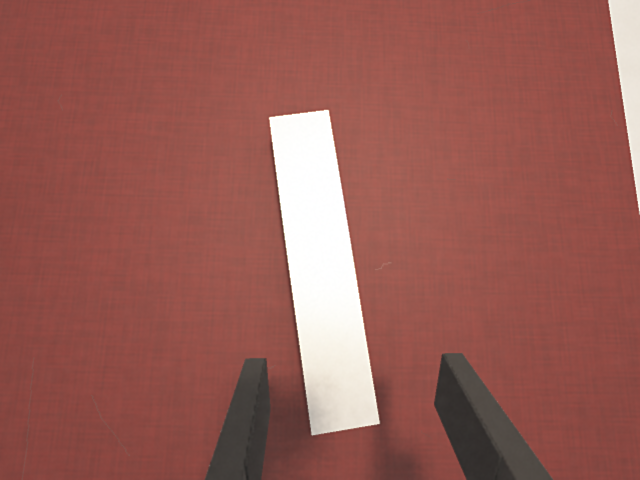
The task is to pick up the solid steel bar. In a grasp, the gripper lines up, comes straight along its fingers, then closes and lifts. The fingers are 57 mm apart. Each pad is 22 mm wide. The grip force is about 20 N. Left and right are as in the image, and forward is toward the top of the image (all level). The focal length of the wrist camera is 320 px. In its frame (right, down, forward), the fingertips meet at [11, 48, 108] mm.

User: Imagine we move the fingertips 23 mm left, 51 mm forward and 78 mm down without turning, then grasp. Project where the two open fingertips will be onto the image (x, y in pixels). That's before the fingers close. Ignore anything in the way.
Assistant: [249, 256] and [344, 255]

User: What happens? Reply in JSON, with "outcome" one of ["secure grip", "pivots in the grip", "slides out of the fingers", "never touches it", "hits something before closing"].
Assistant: {"outcome": "hits something before closing"}
